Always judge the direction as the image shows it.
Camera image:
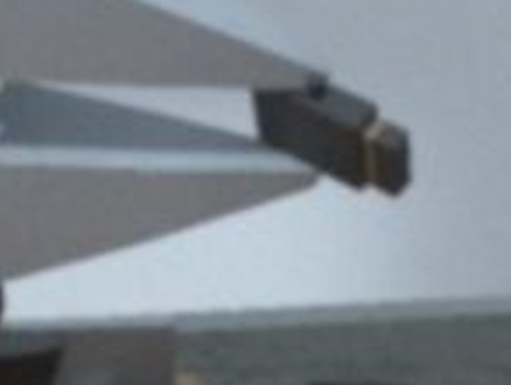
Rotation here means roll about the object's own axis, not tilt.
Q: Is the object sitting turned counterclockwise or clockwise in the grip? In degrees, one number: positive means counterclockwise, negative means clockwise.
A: 14

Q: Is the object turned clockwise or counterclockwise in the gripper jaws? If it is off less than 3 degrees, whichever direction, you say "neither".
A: Counterclockwise
